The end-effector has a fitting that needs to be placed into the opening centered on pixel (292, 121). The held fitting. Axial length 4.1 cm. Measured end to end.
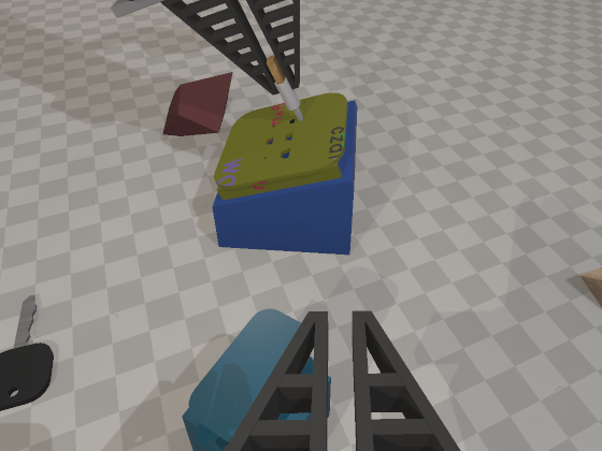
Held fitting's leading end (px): [300, 118]
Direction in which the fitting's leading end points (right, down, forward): [0.35, 0.75, 0.56]
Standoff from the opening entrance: 0 mm
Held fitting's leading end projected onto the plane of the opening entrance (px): [301, 119]

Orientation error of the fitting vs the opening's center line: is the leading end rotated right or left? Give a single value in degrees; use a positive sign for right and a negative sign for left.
4

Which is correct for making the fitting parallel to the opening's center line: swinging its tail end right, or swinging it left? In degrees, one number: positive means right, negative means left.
4

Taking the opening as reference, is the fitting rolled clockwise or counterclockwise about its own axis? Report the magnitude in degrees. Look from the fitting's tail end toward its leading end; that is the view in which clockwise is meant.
Can't tell exactly from this view: somewhere between 31° clockwise and 31° counterclockwise. I'd look again from closer, or from another side.

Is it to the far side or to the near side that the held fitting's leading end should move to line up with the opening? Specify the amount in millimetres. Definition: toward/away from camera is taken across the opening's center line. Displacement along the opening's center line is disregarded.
Far side, 1 mm
